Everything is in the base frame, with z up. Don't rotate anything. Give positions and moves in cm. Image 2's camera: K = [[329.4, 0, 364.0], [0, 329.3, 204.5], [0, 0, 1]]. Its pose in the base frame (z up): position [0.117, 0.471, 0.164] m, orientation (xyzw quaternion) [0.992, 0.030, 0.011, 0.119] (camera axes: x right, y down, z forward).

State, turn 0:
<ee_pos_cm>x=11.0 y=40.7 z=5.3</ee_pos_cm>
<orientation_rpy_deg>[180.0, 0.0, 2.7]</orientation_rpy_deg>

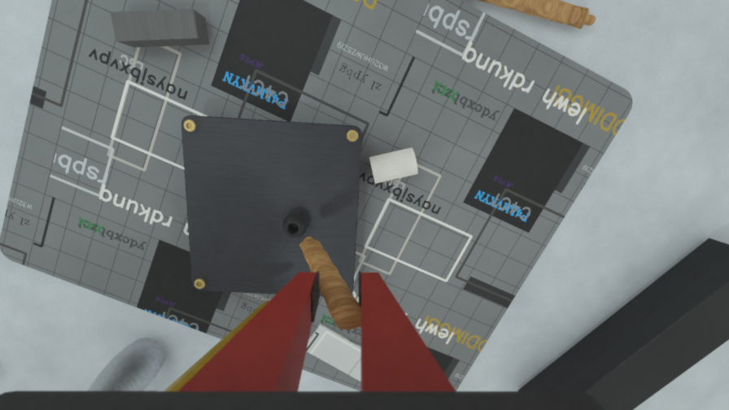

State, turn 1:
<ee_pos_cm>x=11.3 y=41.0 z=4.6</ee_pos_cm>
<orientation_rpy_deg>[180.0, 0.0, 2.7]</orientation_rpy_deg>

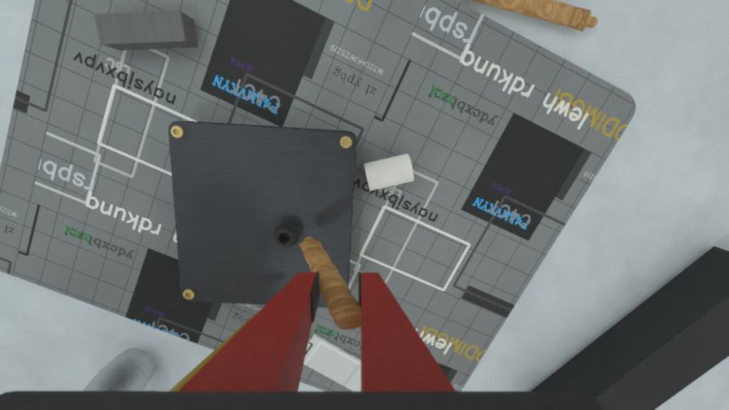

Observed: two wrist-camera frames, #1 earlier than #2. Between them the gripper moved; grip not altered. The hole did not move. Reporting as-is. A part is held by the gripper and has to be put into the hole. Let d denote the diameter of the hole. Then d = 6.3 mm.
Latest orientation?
[180.0, 0.0, 2.7]

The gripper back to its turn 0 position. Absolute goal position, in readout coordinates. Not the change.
x=11.0 y=40.7 z=5.3

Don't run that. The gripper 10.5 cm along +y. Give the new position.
x=11.3 y=51.5 z=4.6
